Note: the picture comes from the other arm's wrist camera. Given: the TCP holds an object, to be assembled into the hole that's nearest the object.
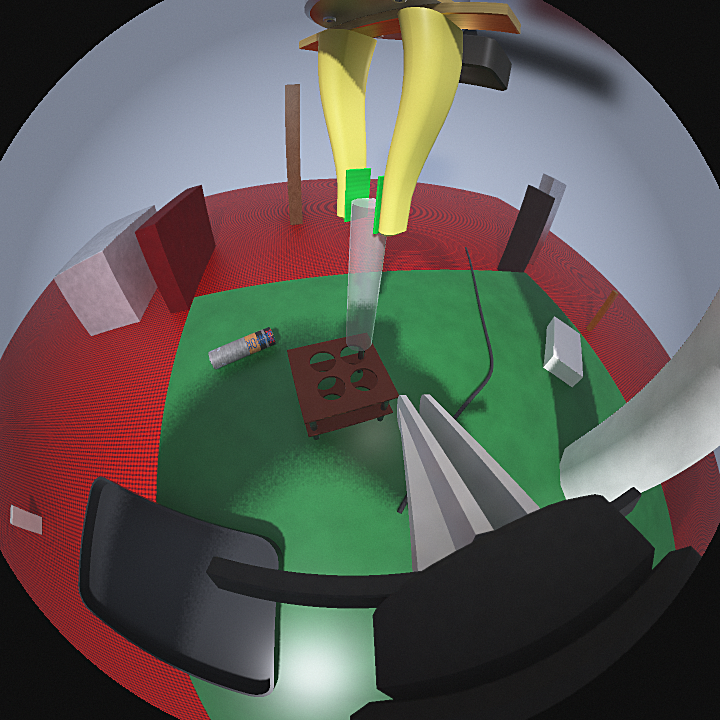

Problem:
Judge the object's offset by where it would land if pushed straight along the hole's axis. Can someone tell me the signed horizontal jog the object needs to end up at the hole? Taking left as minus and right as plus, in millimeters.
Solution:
-3 mm
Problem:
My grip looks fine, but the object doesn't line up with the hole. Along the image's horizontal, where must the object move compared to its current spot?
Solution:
To the left of it.
